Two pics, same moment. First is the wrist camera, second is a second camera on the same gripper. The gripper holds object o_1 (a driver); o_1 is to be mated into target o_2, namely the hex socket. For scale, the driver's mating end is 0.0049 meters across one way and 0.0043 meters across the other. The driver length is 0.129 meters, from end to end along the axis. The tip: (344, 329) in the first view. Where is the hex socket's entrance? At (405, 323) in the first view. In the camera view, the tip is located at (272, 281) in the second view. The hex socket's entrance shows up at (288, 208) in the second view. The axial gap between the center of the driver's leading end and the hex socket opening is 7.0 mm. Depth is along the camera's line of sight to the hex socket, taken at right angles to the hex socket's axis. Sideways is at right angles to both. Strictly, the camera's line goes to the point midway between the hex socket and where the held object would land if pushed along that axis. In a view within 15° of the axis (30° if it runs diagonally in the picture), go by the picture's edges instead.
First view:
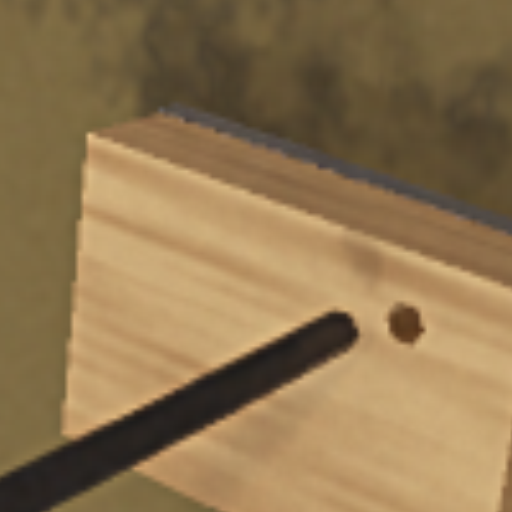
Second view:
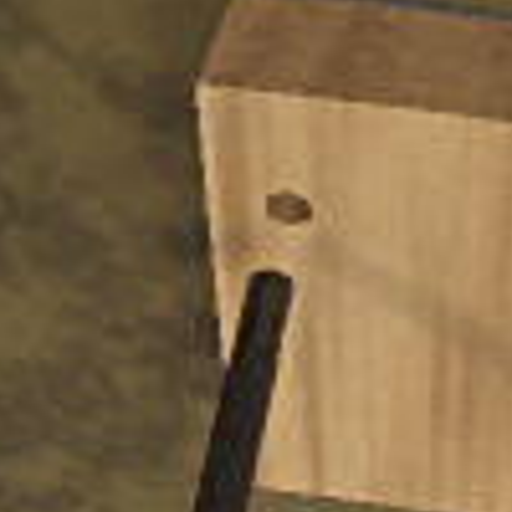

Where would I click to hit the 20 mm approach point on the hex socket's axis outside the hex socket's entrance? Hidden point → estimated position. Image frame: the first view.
(297, 372)
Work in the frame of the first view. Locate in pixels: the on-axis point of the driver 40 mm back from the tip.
(96, 457)
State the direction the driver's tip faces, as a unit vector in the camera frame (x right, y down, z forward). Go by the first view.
[0.69, -0.24, 0.68]
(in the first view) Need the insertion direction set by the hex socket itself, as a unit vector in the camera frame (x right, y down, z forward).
[0.69, -0.19, 0.70]
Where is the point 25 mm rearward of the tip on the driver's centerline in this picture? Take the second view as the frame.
(226, 483)
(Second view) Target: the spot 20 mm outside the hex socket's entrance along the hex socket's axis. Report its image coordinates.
(239, 359)
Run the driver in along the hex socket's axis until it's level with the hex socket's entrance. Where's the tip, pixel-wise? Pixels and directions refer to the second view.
(288, 231)
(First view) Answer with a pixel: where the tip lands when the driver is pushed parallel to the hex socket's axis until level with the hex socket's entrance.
(380, 313)
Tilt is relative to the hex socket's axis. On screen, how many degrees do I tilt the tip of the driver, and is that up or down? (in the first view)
3°, down
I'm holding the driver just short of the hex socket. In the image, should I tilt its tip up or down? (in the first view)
Down
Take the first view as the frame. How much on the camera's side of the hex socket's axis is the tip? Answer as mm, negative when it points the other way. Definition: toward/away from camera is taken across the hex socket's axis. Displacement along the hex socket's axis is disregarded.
-2.6
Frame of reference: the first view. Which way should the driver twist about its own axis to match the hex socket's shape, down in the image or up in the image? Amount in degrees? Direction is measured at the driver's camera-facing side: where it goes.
Hard to tell from this view: somewhere between 17° up and 11° down. I'd look again from closer, or from another side.
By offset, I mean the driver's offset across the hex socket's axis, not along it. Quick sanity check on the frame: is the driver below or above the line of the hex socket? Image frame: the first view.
Above
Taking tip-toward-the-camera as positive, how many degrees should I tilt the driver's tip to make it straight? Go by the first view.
-2 degrees
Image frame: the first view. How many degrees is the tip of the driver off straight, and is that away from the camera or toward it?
2°, toward the camera
